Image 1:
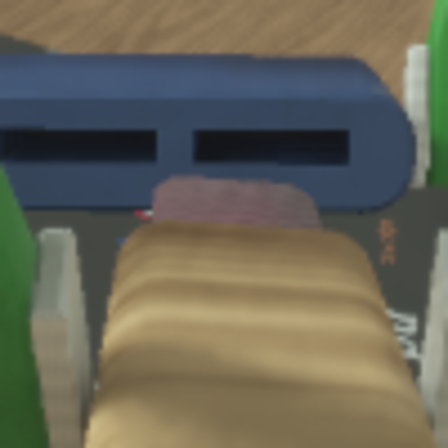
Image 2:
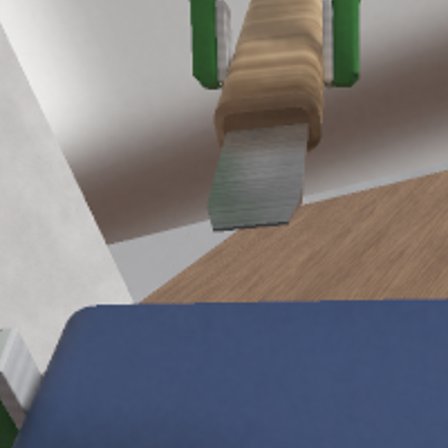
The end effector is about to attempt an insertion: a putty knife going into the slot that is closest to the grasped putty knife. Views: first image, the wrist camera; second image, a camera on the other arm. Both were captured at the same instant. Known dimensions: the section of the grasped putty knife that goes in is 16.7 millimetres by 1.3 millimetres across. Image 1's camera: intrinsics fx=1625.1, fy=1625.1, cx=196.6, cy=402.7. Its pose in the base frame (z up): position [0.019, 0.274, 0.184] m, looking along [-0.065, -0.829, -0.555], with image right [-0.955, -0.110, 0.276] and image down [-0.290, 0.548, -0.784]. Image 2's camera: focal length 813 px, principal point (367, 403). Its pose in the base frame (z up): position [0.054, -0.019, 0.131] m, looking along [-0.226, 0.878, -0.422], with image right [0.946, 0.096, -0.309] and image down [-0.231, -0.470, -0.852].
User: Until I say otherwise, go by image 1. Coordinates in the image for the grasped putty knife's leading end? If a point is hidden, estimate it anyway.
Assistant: (232, 182)

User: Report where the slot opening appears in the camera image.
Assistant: (271, 147)

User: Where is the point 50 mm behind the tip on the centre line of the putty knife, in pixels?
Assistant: (245, 323)

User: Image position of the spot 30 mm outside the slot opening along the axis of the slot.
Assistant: (273, 185)

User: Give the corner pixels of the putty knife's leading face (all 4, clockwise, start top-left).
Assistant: (174, 176), (290, 183), (289, 189), (174, 181)

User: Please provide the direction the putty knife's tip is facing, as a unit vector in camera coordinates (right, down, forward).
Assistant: [0.00, -0.35, 0.93]

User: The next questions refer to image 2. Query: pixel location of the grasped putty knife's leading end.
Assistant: (250, 226)

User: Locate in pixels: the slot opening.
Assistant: (196, 337)

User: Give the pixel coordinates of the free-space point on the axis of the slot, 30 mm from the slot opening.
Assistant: (224, 223)

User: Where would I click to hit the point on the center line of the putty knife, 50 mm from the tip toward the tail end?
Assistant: (270, 113)

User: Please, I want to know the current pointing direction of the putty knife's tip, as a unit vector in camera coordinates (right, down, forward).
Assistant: [0.02, 0.65, -0.76]

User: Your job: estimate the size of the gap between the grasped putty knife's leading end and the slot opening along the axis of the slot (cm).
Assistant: 2.9 cm

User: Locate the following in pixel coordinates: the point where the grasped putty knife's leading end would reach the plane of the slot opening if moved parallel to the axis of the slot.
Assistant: (227, 337)

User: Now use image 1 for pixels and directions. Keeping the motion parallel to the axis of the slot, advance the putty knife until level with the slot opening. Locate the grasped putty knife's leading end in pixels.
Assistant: (235, 147)

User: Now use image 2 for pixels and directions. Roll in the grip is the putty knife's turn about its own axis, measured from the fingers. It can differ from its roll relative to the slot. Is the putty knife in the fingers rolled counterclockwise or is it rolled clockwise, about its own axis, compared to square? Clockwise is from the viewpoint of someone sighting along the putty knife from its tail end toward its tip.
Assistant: Clockwise

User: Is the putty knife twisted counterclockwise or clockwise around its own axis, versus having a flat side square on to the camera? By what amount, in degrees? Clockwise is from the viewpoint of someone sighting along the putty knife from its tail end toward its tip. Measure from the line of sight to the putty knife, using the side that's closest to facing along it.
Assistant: Clockwise, 20 degrees

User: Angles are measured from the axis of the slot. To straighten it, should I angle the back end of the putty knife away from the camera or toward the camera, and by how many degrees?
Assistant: Toward the camera, 4 degrees

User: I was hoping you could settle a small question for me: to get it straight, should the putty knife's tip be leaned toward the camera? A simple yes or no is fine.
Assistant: No

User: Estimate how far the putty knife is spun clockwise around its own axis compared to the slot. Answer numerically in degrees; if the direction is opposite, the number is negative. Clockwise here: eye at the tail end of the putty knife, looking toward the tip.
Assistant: 4

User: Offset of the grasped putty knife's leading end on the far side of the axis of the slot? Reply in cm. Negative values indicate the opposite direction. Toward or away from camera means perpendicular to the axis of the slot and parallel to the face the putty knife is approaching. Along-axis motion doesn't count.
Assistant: -0.2

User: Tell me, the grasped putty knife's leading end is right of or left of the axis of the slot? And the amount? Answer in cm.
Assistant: Right, 0.4 cm

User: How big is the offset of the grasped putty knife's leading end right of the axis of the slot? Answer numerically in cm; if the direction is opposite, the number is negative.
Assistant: 0.4

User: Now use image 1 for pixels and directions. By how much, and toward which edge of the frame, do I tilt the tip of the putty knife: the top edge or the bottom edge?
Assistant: 4° toward the bottom edge

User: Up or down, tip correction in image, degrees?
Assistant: Down 4°
